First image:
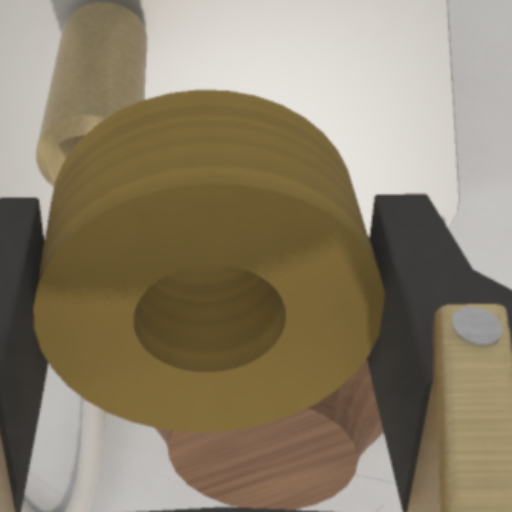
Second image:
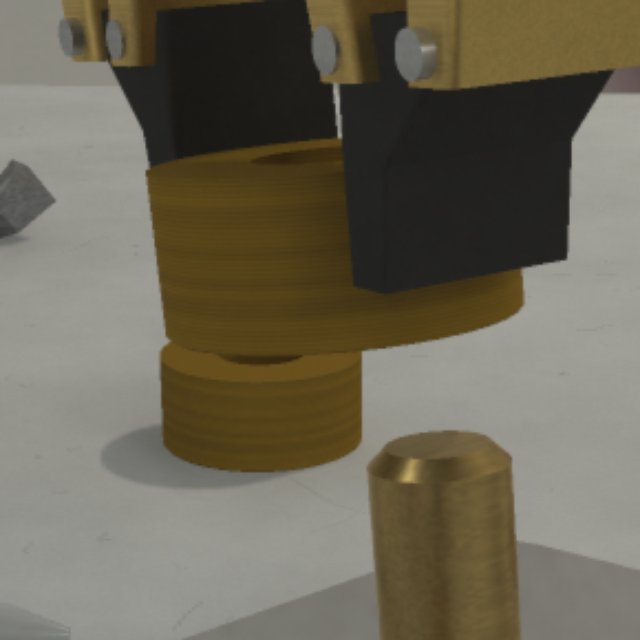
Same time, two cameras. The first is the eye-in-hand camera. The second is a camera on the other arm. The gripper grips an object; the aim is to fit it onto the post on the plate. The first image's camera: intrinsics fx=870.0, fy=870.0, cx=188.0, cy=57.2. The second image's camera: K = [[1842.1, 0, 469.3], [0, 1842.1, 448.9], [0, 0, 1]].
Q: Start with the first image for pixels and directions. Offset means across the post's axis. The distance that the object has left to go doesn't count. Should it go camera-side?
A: No.
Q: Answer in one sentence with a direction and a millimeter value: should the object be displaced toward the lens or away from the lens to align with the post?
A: It should be displaced 2.3 mm away from the lens.
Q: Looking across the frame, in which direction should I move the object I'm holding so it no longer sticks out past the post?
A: To the left.
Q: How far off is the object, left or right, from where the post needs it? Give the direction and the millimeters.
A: 16.2 mm right
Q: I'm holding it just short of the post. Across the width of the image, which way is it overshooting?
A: To the right.
